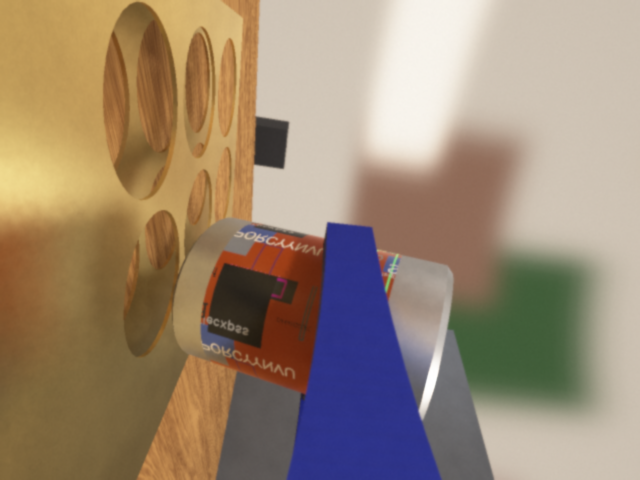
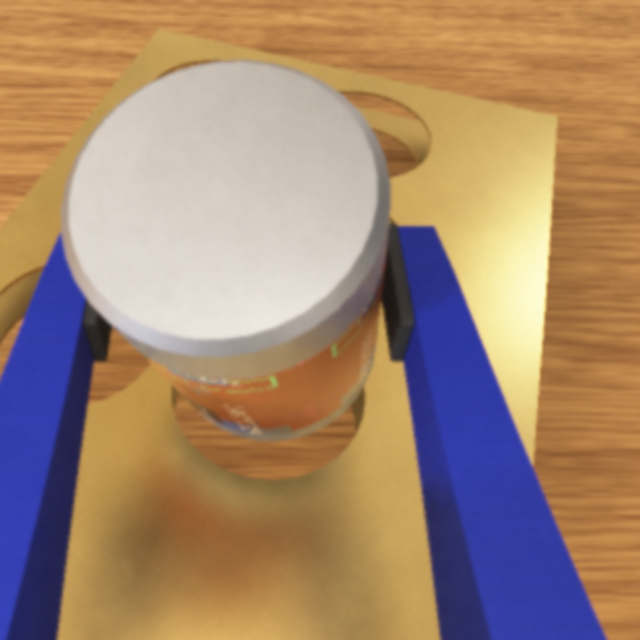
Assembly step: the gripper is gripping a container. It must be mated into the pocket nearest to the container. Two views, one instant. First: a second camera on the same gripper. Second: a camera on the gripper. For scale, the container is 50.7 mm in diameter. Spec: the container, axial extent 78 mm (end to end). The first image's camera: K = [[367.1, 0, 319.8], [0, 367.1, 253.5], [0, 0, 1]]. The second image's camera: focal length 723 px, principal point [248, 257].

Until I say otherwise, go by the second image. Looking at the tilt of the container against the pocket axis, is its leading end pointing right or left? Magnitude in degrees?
8° right
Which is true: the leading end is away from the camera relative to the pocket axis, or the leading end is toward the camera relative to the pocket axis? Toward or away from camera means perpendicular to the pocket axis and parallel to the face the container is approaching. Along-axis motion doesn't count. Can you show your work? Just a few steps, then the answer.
The second image: leading end at [272, 338], pocket at [268, 387]
The first image: leading end at [214, 284], pocket at [156, 282]
Let g be the gap along the axis, d the offset away from the second image's camera, and s the offset to the right in the second image
s ≈ -0.4 mm
In the second image it looks 12.0 mm out along the axis: 0.52 g + 0.85 d = 12.0
In the first image it looks 19.3 mm out along the axis: 0.95 g + 0.21 d + 0.22 s = 19.3
Solving: g = 20.0 mm, d = 1.9 mm
Answer: away
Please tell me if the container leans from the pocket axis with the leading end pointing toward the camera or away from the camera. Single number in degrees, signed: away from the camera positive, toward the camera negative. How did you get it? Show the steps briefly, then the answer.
Leading end at [272, 338]
50 mm back along its center line: [245, 261]
If it were straight, that would be at [289, 191]
The difference has a component of 62.2 px toward the camera
At about 3.74 px/mm, that's 62.2 / 3.74 = 16.6 mm
Its back end leans asin(16.6 / 50) = 19° that way, so its leading end points away from the camera
Answer: 19
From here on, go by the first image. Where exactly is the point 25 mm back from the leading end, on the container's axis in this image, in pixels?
[277, 302]
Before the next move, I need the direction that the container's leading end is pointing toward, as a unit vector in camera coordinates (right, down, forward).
[-0.94, -0.22, 0.25]
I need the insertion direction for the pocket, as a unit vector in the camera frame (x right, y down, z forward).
[-0.99, -0.13, -0.10]
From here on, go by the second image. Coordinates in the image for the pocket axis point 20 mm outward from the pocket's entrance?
[273, 344]
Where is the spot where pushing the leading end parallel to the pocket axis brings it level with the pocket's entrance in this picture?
[267, 381]
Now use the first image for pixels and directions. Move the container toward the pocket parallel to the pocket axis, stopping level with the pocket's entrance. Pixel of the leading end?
[158, 278]
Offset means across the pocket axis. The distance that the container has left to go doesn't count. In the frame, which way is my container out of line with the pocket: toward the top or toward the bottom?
top
